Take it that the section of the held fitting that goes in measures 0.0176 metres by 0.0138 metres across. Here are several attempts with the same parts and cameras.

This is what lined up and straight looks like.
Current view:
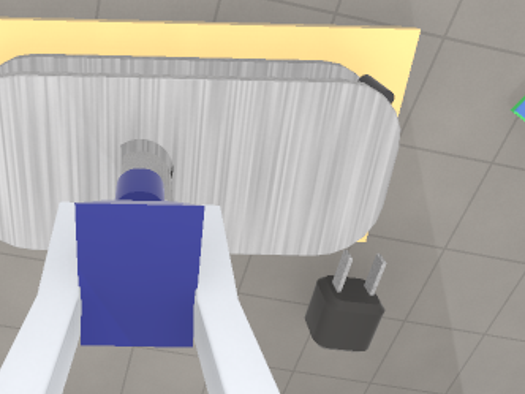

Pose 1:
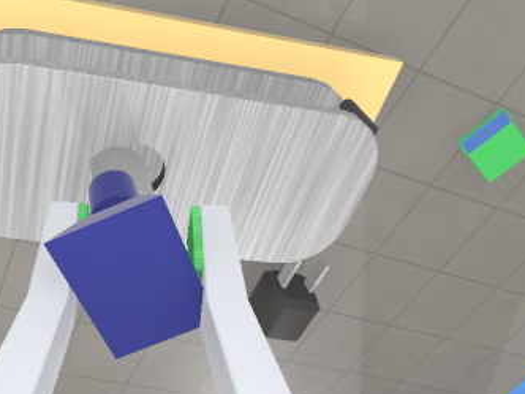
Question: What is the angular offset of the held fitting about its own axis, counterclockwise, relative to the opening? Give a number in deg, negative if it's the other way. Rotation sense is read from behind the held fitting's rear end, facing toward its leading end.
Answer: 33
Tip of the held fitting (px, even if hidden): (116, 173)
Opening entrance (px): (132, 172)
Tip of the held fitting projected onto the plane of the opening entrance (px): (116, 169)
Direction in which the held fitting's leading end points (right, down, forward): [-0.12, -0.55, 0.83]

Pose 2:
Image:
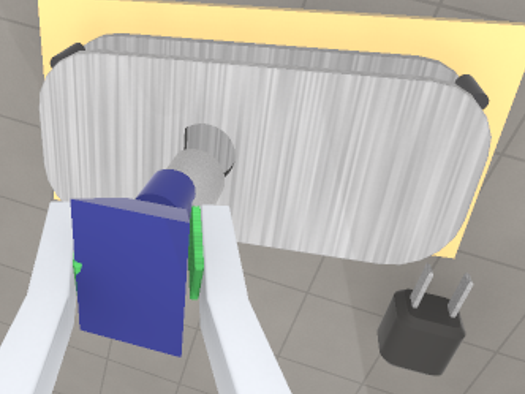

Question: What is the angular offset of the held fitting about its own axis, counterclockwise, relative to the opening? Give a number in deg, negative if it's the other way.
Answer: 0
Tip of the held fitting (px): (195, 176)
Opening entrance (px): (202, 154)
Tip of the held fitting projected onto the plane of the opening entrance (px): (202, 159)
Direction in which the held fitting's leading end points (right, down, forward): [0.35, -0.52, 0.78]

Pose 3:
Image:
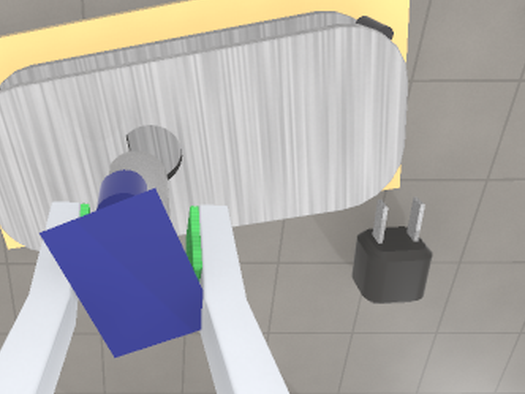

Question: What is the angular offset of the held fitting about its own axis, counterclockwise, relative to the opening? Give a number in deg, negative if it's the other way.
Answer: 13
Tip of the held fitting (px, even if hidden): (136, 178)
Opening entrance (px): (150, 156)
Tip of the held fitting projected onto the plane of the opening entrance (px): (137, 165)
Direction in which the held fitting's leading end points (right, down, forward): [0.00, -0.50, 0.86]

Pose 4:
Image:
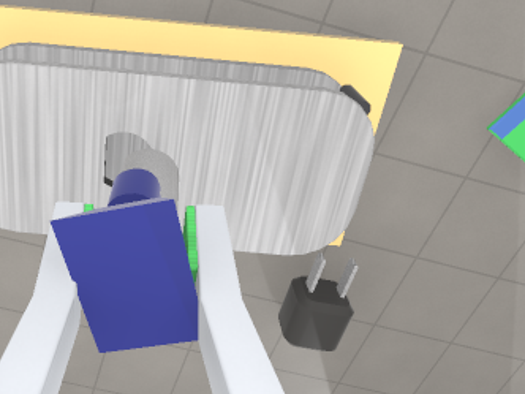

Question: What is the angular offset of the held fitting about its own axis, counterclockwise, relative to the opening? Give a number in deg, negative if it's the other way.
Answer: 18
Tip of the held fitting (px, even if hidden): (148, 175)
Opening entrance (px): (123, 161)
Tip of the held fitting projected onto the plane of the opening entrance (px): (149, 158)
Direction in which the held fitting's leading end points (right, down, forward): [0.07, -0.53, 0.85]

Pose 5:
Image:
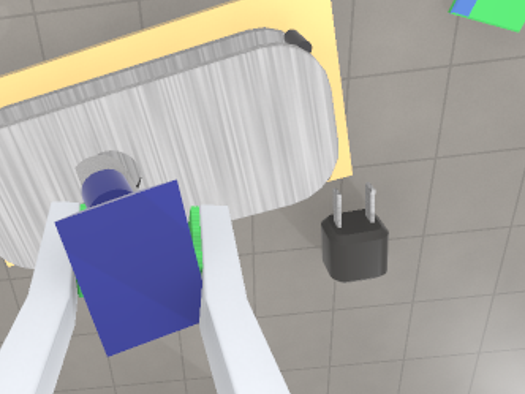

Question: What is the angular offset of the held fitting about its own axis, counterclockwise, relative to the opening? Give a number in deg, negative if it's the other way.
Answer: -3
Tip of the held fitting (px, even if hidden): (98, 183)
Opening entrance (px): (112, 177)
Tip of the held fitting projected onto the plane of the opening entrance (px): (104, 146)
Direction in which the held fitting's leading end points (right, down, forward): [-0.23, -0.45, 0.86]

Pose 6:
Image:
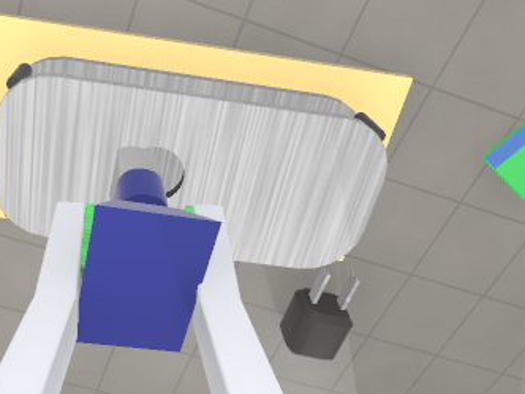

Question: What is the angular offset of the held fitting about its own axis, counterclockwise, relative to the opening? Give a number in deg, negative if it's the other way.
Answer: -3
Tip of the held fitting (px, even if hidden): (130, 173)
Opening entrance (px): (154, 174)
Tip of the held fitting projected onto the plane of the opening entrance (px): (132, 147)
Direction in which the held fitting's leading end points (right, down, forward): [-0.06, -0.55, 0.83]

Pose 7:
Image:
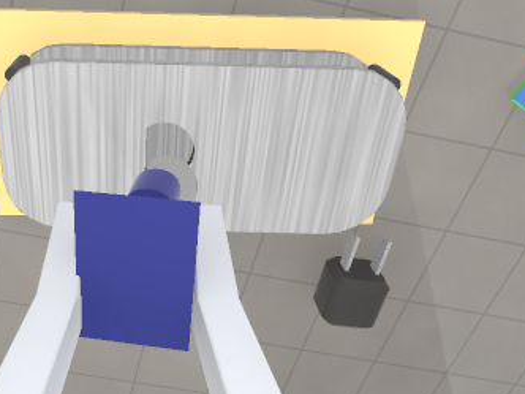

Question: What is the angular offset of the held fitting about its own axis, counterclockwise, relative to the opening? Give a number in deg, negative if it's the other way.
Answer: 0
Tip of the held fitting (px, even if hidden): (167, 183)
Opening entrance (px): (164, 151)
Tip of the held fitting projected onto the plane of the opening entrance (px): (165, 156)
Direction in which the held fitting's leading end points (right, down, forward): [0.17, -0.45, 0.88]
